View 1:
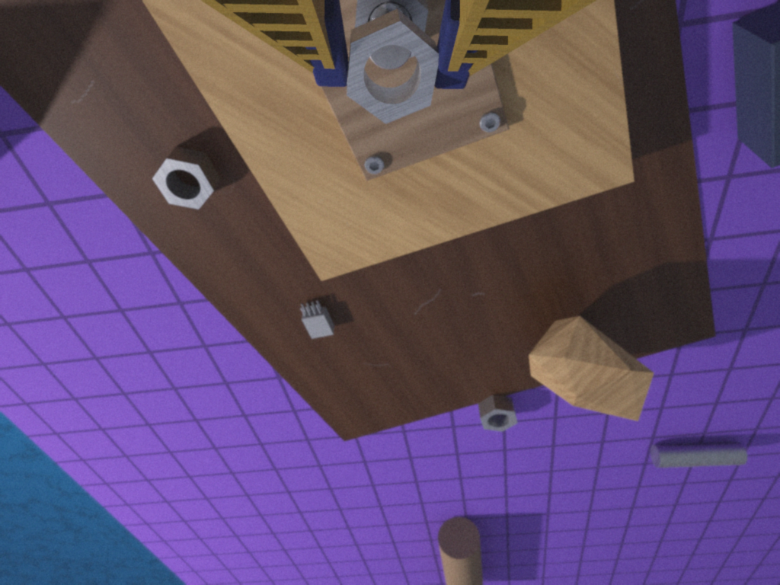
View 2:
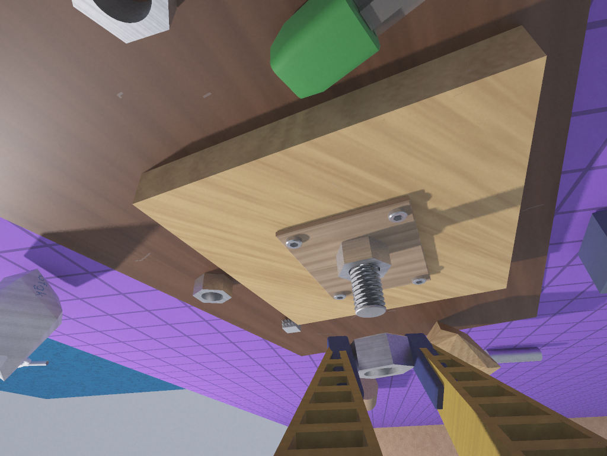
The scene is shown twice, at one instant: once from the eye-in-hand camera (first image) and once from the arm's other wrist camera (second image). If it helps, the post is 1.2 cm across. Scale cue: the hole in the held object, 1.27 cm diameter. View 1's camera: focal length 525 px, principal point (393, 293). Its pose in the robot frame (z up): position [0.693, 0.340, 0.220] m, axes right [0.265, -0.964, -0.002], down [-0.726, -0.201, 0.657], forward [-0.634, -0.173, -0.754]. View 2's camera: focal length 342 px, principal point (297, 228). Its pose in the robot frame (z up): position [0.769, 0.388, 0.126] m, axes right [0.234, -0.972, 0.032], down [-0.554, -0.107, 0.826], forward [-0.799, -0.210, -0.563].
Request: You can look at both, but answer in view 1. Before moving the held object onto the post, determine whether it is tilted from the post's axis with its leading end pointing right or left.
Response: left
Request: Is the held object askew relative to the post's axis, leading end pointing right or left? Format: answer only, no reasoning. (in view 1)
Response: left
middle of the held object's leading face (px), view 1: (390, 60)
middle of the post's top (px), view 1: (389, 46)
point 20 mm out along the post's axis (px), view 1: (388, 73)
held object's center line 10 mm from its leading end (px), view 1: (392, 75)
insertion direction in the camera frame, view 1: [0.00, -0.66, 0.75]
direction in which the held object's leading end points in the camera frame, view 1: [-0.05, -0.66, 0.75]
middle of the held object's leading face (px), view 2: (376, 342)
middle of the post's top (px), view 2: (370, 312)
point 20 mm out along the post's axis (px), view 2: (379, 368)
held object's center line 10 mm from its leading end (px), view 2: (382, 371)
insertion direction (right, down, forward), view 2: [-0.03, -0.83, 0.56]
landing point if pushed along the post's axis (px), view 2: (371, 312)
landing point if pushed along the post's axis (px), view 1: (390, 46)
